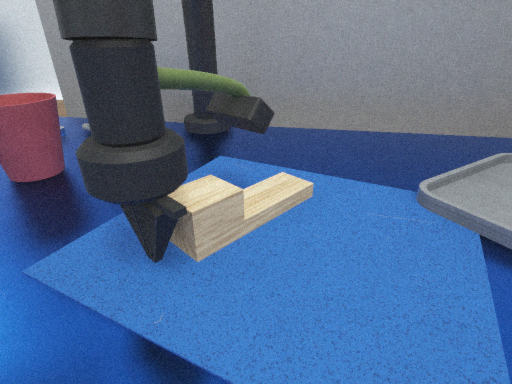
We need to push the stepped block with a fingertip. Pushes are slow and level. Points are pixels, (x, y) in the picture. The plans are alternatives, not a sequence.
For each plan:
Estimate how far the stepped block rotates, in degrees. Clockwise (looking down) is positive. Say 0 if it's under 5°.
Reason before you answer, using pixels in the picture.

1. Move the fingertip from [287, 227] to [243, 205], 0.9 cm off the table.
Center of mass: [232, 208]
Looking along the push, its line passes 2.0 cm right of the center of mass.
Pushing on the right turns it counterclockwise.
Answer: -31

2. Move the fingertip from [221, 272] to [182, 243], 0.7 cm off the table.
Center of mass: [232, 208]
Looking along the push, its line passes 5.7 cm left of the center of mass.
Pushing on the left turns it clockwise.
Answer: 31

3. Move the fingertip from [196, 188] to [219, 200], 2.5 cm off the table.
Center of mass: [232, 208]
Looking along the push, its line passes 0.8 cm right of the center of mass.
Pushing on the right turns it counterclockwise.
Answer: -17

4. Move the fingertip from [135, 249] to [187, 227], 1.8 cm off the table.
Center of mass: [232, 208]
Looking along the push, its line passes 0.2 cm right of the center of mass.
That leaves almost no lever to turn it.
Answer: 0

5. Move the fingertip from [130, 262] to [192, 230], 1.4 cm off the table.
Center of mass: [232, 208]
The line of the push goes through the center of mass.
That leaves almost no lever to turn it.
Answer: 0

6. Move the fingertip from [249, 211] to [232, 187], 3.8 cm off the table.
Center of mass: [232, 208]
Looking along the push, its line passes 0.1 cm right of the center of mass.
That leaves almost no lever to turn it.
Answer: 0
